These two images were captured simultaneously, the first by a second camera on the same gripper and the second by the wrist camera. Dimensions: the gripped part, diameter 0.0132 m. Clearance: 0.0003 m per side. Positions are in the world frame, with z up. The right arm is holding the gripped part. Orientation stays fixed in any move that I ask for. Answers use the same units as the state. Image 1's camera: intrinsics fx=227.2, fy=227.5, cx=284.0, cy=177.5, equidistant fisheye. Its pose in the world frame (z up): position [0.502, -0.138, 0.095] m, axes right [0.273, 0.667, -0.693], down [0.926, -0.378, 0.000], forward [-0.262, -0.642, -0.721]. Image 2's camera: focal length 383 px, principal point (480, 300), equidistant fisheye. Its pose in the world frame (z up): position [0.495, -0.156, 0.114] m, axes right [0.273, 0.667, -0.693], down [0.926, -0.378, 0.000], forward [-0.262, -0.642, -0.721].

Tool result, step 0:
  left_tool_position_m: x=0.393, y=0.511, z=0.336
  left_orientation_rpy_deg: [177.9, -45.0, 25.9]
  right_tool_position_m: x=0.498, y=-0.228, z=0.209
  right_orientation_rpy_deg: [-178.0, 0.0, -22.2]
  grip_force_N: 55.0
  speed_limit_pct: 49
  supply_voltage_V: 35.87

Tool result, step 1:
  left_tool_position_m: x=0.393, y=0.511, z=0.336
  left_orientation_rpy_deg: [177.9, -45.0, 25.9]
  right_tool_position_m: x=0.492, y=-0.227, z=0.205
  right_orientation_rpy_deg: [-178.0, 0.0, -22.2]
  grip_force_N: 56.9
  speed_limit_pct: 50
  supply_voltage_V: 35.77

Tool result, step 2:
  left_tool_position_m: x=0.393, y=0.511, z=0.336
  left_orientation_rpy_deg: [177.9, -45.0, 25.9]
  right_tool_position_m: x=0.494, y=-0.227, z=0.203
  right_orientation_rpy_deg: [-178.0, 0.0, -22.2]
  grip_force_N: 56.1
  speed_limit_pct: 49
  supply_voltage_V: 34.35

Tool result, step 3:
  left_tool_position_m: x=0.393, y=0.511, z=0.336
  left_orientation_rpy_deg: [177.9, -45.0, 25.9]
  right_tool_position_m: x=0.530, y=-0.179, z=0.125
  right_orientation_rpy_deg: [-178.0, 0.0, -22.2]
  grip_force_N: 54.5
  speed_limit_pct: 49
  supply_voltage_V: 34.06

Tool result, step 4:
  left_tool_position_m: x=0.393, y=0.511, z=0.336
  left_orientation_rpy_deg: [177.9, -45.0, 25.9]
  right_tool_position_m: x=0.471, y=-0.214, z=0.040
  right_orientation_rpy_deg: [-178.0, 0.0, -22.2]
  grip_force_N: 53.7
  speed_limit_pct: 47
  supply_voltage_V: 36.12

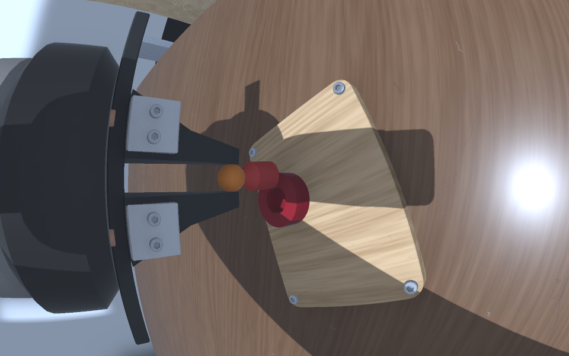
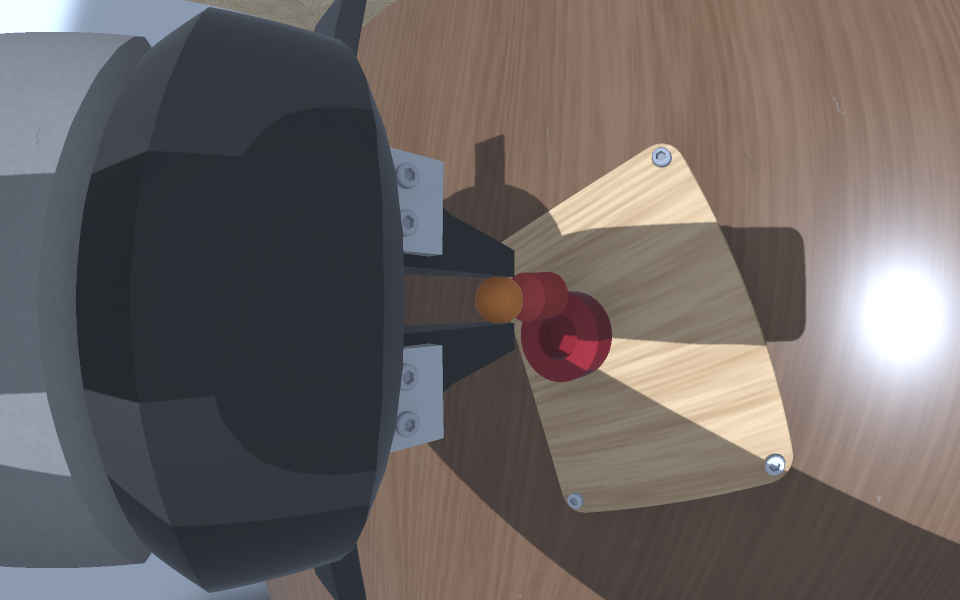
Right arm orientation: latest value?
[-178.0, 0.0, -22.2]

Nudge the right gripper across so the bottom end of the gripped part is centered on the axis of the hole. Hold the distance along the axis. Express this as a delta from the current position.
x=0.012, y=-0.004, z=0.000
